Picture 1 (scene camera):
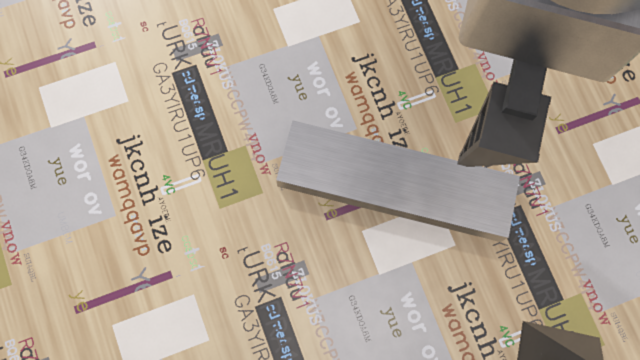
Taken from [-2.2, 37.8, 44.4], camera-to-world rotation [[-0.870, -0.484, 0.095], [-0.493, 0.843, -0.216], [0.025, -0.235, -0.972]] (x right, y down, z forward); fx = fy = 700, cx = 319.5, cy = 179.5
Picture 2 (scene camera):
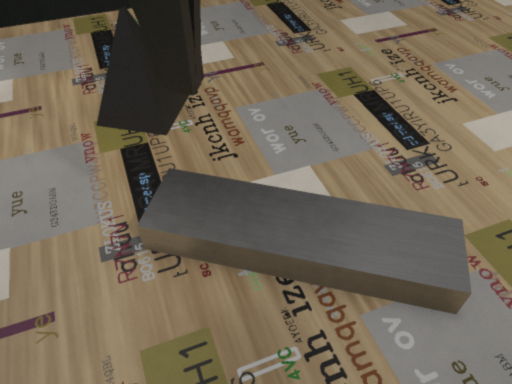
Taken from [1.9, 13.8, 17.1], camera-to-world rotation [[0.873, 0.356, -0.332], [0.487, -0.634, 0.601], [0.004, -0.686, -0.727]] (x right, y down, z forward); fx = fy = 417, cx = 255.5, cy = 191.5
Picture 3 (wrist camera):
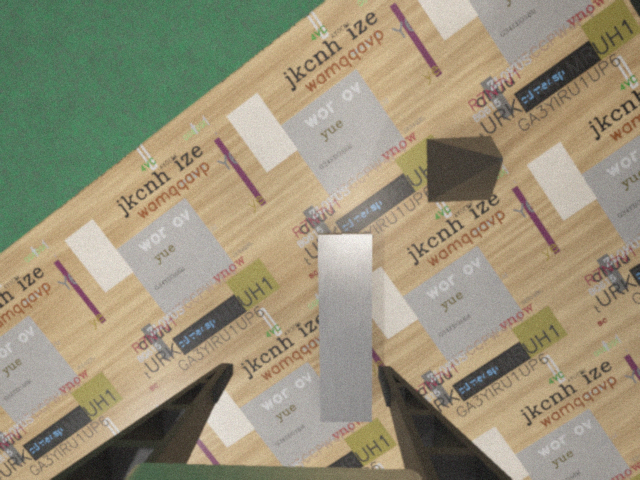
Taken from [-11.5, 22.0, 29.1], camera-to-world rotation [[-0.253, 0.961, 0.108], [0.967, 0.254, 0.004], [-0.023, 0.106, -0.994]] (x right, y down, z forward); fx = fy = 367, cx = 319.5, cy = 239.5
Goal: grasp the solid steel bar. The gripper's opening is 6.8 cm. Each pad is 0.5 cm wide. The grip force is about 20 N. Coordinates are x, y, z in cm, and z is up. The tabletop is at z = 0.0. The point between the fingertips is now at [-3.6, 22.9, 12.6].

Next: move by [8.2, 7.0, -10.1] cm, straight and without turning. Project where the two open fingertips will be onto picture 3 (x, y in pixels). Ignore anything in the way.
[330, 430] and [419, 432]

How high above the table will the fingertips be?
2.6 cm

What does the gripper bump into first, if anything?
Nothing
